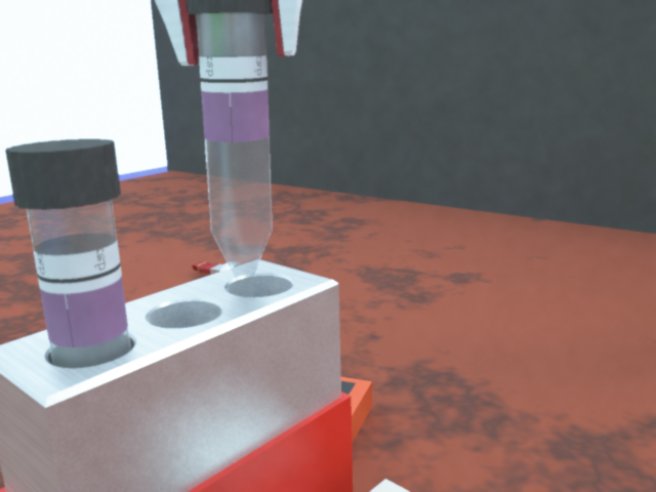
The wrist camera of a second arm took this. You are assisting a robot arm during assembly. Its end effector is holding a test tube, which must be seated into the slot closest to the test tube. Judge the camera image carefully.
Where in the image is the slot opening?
[259, 284]

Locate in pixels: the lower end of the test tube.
[244, 280]

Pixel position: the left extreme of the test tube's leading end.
[237, 281]

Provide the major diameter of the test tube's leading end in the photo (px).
15

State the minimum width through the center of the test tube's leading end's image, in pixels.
6

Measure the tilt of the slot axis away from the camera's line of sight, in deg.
70

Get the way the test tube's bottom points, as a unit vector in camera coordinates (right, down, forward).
[0.01, 0.95, 0.32]

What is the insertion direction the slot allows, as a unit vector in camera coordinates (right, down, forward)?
[0.03, 0.96, 0.28]

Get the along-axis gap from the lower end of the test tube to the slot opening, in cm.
0.14

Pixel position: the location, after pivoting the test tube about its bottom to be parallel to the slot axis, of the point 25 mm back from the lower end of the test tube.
[239, 212]

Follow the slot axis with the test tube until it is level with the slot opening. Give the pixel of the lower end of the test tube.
[244, 284]

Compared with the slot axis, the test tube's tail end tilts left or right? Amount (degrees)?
1° right

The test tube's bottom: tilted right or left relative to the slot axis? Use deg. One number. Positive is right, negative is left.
-1

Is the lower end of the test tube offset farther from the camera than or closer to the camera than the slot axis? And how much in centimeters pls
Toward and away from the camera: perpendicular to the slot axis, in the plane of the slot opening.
0.15 cm farther

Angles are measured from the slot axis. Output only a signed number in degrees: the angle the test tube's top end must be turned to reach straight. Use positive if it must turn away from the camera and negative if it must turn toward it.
3

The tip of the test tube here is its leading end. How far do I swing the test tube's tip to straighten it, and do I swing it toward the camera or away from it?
3°, toward the camera

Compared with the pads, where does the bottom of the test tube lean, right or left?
Left

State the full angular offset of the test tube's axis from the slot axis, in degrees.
3
